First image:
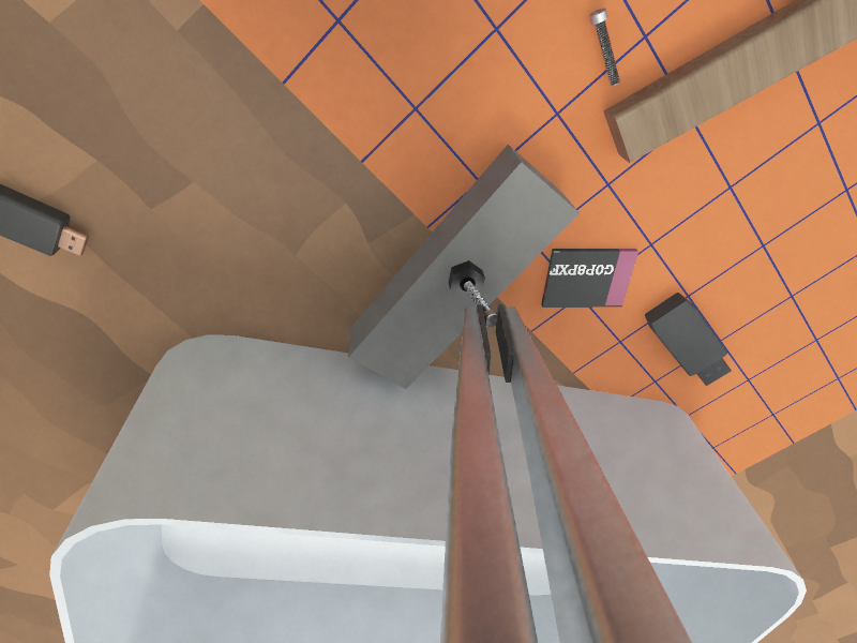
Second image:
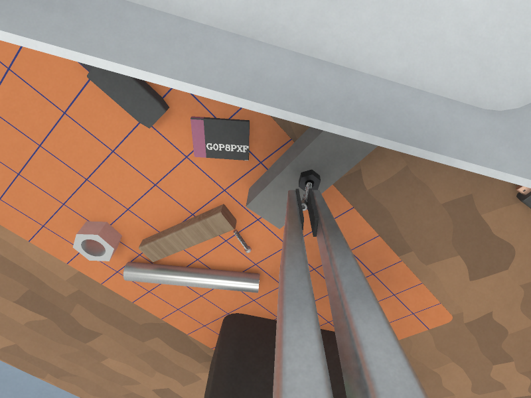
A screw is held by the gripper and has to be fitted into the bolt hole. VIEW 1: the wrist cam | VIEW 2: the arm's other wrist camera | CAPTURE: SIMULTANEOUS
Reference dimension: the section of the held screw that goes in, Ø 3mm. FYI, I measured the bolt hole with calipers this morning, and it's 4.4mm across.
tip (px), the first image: (467, 285)
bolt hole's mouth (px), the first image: (467, 284)
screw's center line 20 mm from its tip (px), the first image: (492, 319)
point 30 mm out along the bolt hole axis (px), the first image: (483, 339)
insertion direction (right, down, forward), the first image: [-0.08, -0.56, 0.82]
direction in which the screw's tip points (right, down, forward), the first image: [-0.29, -0.55, 0.78]
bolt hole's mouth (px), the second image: (309, 183)
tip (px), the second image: (309, 184)
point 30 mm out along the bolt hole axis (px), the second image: (313, 220)
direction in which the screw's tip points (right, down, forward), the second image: [0.26, -0.56, 0.79]
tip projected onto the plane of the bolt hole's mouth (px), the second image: (309, 183)
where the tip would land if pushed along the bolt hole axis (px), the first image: (467, 284)
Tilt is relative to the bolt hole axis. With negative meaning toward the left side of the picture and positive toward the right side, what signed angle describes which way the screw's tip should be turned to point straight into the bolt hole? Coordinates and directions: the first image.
+11.0°
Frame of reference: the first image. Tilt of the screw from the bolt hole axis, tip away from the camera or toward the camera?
toward
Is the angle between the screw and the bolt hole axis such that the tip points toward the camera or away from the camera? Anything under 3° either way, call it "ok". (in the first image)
toward
